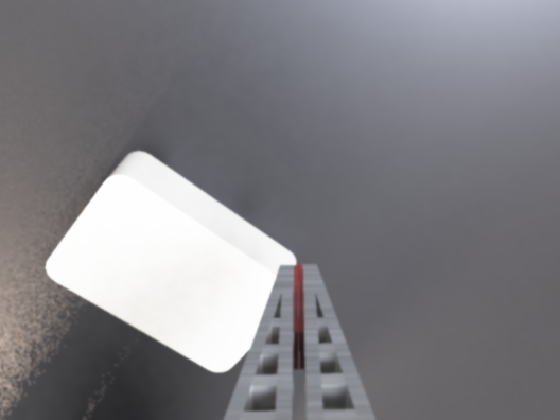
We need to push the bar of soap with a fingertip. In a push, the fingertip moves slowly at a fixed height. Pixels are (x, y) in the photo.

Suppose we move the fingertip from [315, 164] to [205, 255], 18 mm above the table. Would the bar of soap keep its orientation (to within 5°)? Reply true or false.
true
